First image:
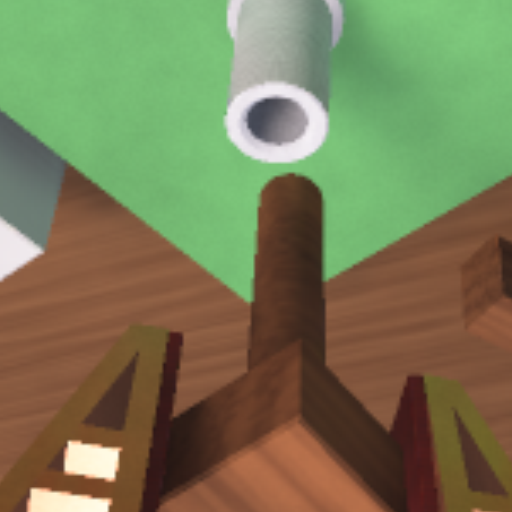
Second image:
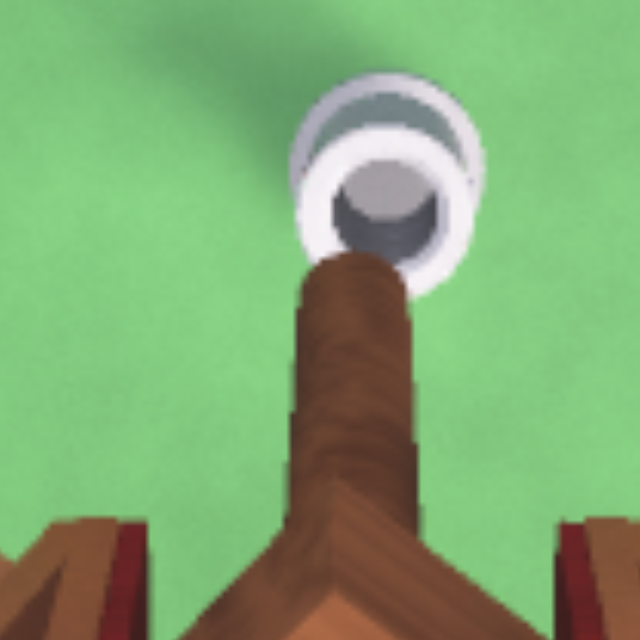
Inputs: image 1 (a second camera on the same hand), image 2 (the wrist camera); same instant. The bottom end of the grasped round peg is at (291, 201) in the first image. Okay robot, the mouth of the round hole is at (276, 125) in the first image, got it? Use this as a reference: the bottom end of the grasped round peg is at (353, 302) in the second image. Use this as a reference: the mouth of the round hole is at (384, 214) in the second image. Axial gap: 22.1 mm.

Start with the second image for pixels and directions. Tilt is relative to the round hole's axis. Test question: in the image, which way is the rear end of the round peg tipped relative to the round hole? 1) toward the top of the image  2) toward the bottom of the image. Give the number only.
2

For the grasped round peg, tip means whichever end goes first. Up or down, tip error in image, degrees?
Up 14°

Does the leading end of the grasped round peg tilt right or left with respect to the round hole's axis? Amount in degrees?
left, 1°

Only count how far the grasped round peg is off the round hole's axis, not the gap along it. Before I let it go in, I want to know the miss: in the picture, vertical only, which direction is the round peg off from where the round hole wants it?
Down

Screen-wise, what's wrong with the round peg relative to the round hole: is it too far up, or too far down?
It's too far down on the screen.

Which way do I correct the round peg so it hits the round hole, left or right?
right

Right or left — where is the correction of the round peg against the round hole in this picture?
Right
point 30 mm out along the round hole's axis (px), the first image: (266, 255)
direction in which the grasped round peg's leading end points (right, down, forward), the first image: [0.03, -0.53, 0.85]
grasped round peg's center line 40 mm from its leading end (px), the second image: (352, 547)
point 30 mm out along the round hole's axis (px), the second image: (382, 270)
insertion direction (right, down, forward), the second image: [0.00, -0.06, 1.00]
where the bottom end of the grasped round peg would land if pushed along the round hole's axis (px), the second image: (358, 257)
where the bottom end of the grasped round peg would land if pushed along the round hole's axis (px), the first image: (296, 108)
